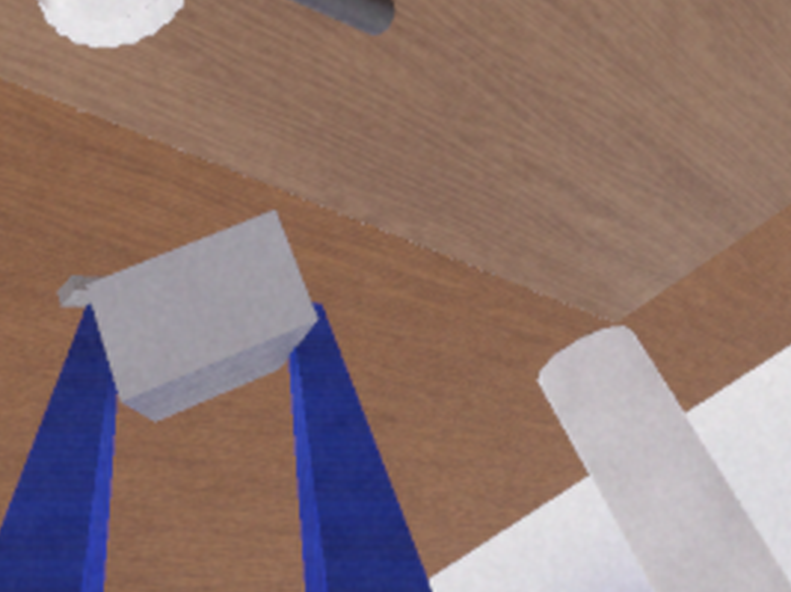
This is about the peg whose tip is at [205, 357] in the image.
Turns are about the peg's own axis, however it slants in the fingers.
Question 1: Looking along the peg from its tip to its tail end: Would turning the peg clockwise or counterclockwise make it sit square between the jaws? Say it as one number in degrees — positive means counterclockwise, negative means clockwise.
20.6
